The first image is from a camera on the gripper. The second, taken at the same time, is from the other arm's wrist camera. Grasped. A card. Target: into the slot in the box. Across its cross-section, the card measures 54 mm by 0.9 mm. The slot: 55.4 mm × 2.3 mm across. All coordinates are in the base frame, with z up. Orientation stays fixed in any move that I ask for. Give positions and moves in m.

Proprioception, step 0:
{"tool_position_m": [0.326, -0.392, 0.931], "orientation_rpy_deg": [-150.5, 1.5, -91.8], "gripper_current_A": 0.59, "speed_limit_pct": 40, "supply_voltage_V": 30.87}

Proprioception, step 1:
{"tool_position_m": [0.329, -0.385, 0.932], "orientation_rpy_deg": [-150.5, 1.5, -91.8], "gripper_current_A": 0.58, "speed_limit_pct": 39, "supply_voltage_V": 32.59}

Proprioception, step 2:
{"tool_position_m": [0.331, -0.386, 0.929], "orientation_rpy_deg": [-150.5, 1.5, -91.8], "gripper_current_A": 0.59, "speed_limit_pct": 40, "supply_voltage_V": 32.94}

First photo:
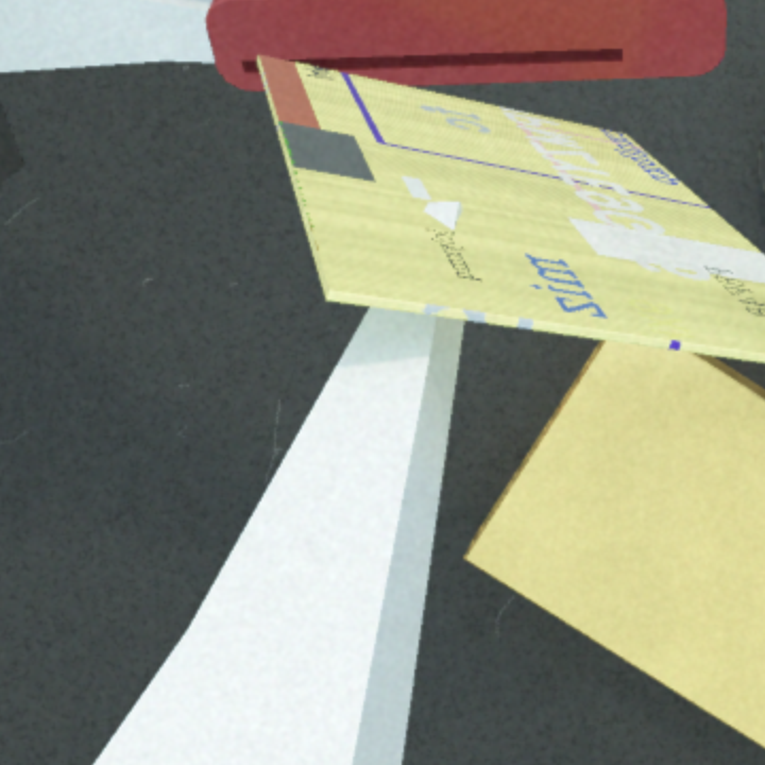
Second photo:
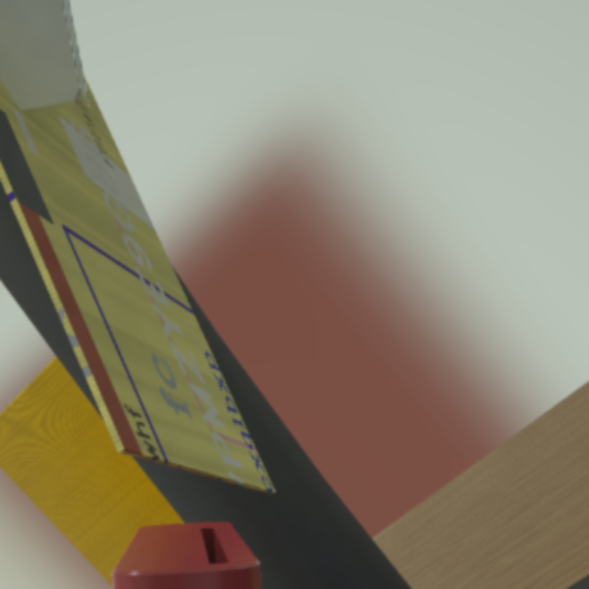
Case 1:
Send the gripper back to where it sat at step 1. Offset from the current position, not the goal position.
[-0.002, 0.001, 0.003]
